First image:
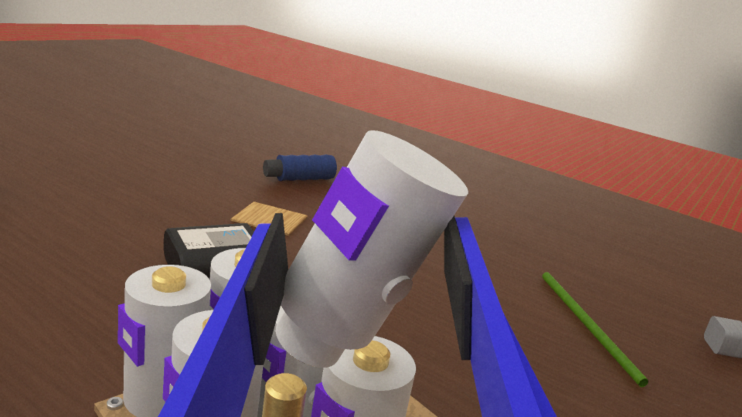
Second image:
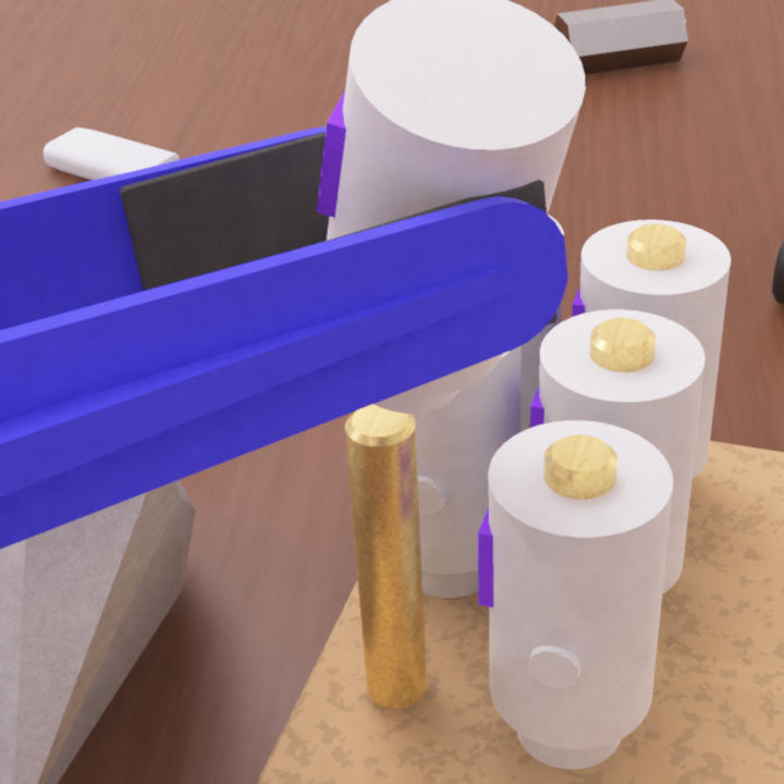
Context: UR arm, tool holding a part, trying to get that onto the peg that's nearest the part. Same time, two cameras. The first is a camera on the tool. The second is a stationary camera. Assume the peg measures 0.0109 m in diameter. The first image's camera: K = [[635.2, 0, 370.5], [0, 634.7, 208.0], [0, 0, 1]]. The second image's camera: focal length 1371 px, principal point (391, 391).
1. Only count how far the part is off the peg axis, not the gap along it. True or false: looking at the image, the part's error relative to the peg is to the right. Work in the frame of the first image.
True
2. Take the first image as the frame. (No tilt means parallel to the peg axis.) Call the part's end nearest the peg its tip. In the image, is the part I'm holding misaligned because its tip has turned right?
No
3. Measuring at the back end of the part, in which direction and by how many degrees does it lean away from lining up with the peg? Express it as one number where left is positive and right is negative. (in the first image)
-20°
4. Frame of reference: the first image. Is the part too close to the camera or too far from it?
Too far
